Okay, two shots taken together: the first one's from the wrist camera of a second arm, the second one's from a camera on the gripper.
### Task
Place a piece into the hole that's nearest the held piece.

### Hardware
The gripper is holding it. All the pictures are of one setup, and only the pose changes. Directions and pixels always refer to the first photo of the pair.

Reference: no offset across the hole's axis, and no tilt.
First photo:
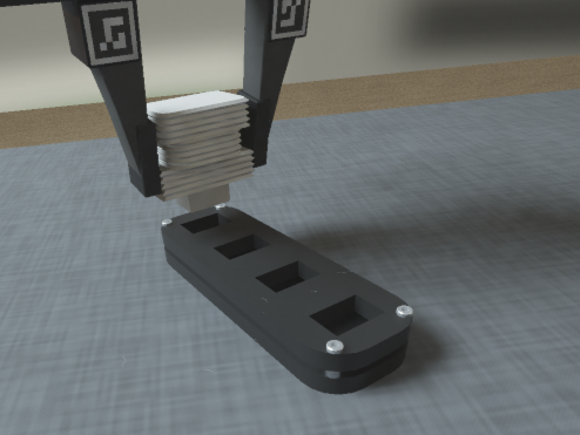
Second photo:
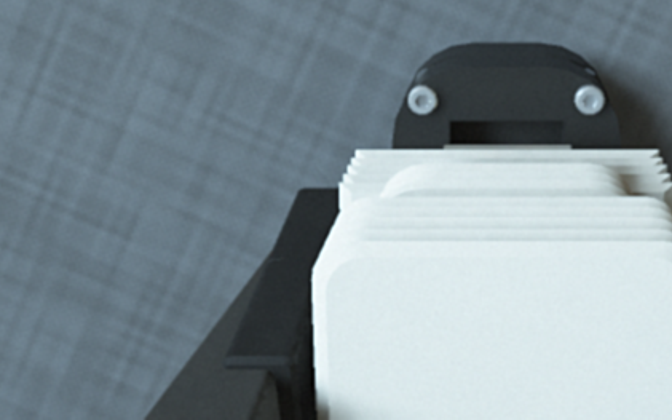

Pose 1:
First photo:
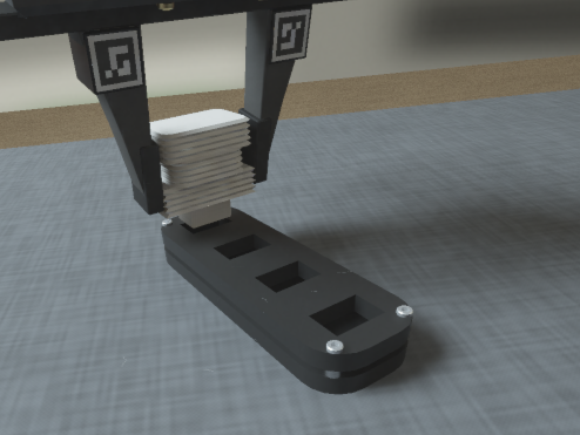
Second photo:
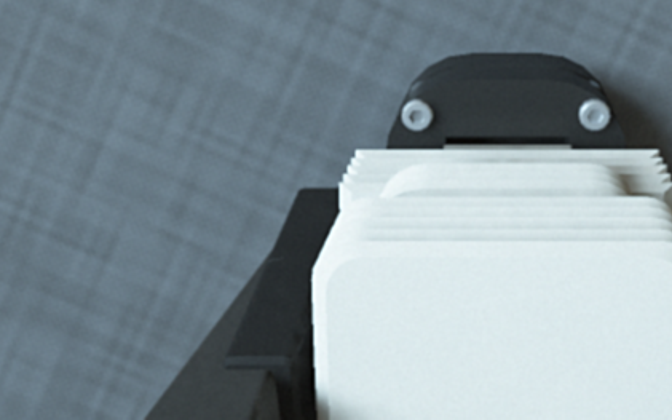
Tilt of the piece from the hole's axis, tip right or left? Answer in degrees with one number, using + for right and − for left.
0
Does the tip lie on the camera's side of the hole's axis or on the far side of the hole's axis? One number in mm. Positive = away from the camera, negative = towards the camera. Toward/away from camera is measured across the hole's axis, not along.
0.0
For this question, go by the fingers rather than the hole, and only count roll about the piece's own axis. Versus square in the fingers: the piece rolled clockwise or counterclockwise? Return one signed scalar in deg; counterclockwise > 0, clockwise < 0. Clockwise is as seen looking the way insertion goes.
0
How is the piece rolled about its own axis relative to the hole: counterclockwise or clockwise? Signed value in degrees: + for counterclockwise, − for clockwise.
0
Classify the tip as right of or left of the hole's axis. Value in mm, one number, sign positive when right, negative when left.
0.0
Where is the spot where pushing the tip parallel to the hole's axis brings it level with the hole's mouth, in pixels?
[206, 222]

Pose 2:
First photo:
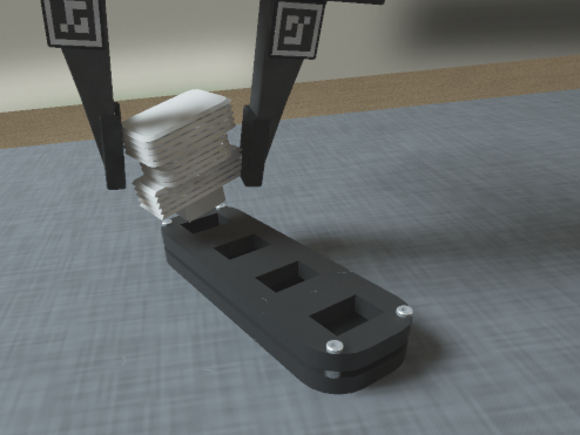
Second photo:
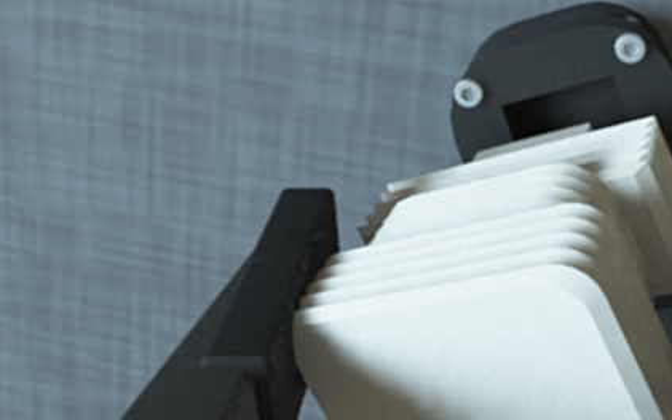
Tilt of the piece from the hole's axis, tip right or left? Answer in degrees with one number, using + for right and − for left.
8
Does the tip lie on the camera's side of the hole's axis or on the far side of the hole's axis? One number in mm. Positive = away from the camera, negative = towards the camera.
-3.8
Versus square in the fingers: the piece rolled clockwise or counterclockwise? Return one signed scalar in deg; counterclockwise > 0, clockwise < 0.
25
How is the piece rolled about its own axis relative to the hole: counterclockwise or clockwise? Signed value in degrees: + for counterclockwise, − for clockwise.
5
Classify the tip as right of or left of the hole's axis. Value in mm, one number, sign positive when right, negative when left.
-2.0
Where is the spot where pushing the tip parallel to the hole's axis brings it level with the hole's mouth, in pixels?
[201, 226]

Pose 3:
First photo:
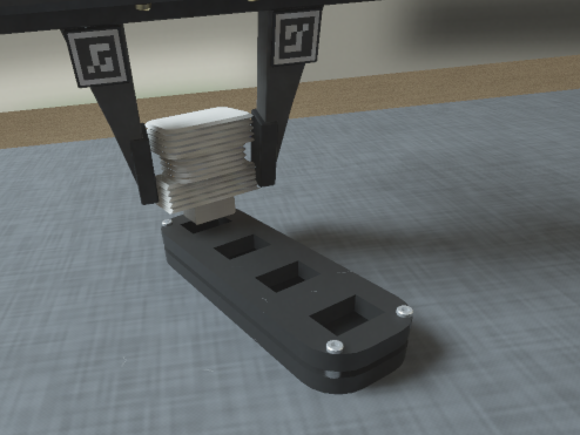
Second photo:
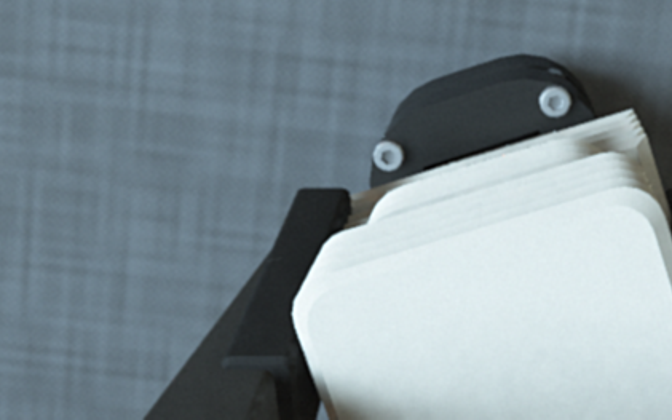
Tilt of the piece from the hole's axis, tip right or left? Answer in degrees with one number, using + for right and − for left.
0
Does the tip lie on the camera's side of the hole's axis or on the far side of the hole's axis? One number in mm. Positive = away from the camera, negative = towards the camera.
1.6
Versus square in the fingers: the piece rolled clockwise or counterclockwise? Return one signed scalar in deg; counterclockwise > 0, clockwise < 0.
18
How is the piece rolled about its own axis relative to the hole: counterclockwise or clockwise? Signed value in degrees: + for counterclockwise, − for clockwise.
-1
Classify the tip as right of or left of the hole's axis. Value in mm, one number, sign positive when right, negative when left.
2.1
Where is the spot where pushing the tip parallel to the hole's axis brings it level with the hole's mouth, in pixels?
[210, 220]
